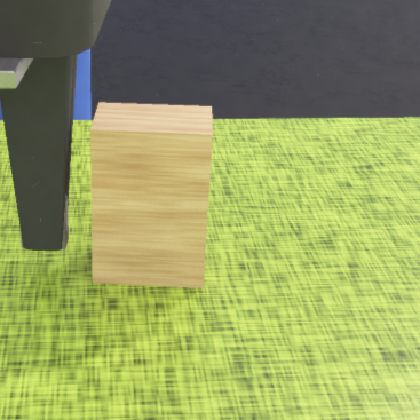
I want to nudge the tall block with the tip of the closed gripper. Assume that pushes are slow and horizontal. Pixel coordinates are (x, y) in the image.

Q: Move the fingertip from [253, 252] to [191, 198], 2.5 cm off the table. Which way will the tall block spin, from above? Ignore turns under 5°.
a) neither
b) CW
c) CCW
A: c
